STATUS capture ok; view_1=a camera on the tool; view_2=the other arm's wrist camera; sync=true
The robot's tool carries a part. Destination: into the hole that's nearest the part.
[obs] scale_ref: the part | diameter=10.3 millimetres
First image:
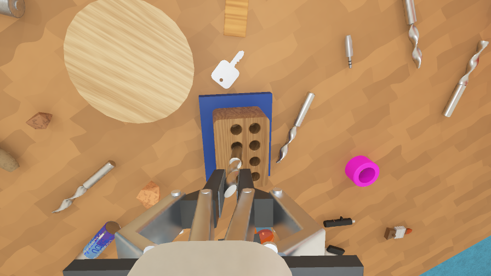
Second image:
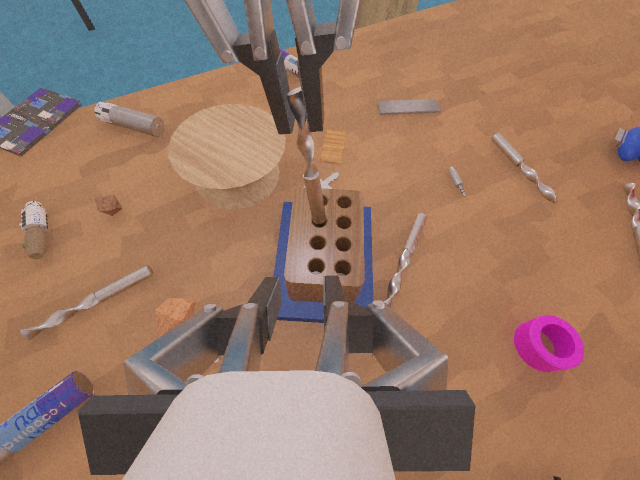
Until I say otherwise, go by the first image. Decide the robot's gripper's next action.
Tilt the part's back end 6.6° to the right and 12.9° away from the viewer, pivoting on its leading end. Shift the part 1.7 mm toward the viewer. Then guide it straight in.
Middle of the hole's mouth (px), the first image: (236, 147)
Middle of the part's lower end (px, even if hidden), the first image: (237, 150)
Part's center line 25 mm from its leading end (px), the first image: (236, 157)
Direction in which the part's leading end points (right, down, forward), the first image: [0.01, -0.20, 0.98]
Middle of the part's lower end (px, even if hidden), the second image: (319, 219)
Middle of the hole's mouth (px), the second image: (319, 220)
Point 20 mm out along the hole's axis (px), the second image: (320, 205)
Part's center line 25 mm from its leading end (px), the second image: (314, 194)
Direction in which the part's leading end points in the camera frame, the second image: [0.13, 0.64, 0.75]
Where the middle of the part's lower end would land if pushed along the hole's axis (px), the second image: (319, 222)
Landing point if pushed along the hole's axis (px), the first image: (237, 148)
